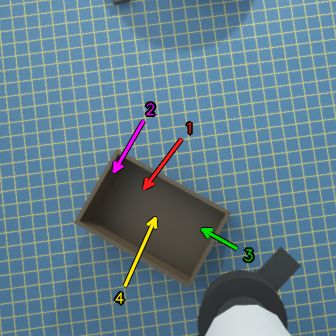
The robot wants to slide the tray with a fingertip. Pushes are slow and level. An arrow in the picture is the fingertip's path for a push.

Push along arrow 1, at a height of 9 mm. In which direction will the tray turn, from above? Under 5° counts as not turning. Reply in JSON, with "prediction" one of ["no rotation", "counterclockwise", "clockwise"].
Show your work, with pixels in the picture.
The push goes from (180, 139) to (144, 187).
In the picture, it goes mostly down.
The center of mass is at (157, 217).
The push's line passes left of the center of mass.
Pushing down, left of the center of mass, turns it counterclockwise.
Answer: {"prediction": "counterclockwise"}
